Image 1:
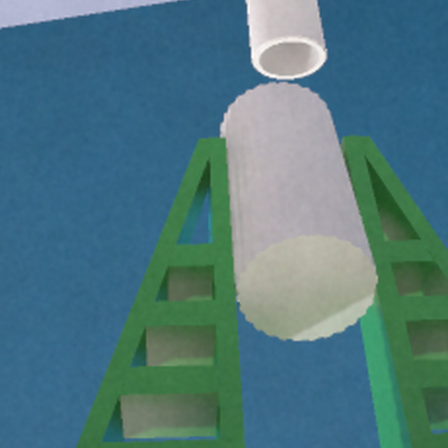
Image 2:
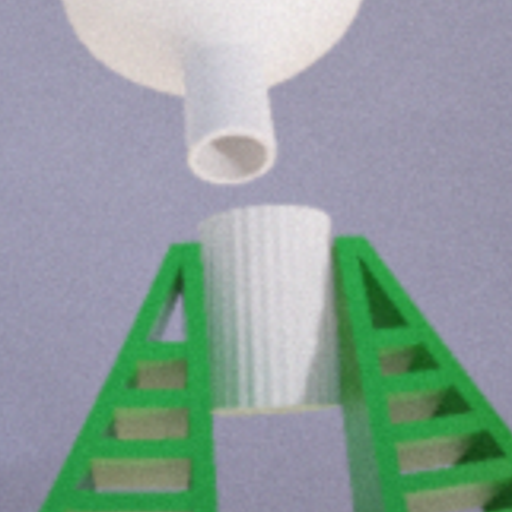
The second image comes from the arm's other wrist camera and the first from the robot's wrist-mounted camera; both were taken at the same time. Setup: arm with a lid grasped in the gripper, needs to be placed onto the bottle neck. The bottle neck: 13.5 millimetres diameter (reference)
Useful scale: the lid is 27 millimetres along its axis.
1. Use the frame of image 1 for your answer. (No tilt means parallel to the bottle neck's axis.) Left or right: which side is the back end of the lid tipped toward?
Right
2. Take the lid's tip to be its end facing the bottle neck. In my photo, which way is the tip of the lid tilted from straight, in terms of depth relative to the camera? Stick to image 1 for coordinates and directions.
Away from the camera
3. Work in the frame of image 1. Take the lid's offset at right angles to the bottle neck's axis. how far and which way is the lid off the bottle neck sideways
3.6 mm left
